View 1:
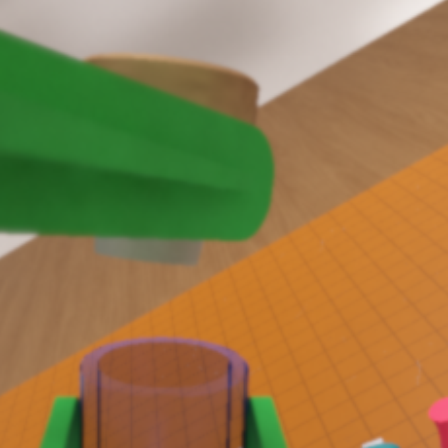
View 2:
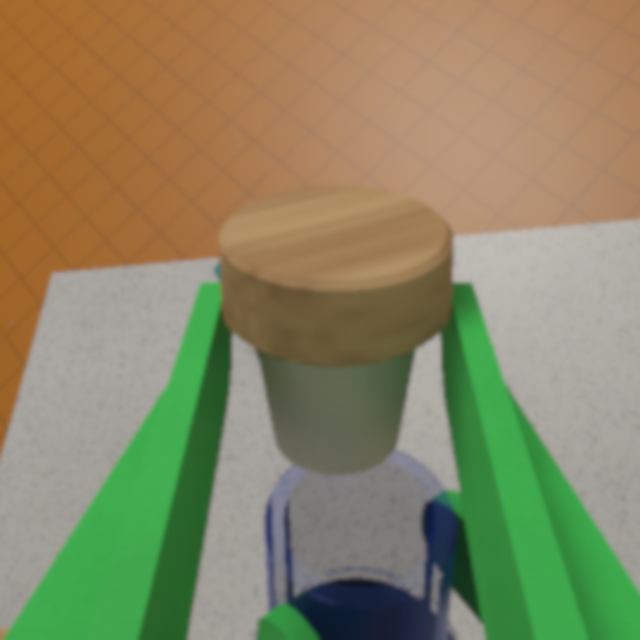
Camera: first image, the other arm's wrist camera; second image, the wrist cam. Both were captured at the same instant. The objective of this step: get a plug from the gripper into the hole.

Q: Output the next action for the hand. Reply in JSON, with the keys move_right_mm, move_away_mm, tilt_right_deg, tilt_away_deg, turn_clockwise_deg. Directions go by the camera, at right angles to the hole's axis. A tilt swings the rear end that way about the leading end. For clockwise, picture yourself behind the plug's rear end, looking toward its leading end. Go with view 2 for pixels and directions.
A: {"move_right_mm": 3.9, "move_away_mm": 1.0, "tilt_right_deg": 0, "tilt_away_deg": -11, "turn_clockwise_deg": 0}
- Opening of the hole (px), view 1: (164,362)
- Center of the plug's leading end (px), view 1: (146,258)
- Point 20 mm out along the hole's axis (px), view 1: (165,258)
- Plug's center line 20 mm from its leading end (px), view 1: (159,151)
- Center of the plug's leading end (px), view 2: (336,433)
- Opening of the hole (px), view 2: (360,516)
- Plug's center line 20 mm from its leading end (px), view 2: (336,318)
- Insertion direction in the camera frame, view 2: [-0.01, 0.90, 0.44]
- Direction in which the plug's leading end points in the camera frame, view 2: [0.00, 0.96, 0.27]
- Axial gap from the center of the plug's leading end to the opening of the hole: 19.7 mm
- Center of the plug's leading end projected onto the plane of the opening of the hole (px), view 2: (336,521)
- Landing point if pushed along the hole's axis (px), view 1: (145,359)
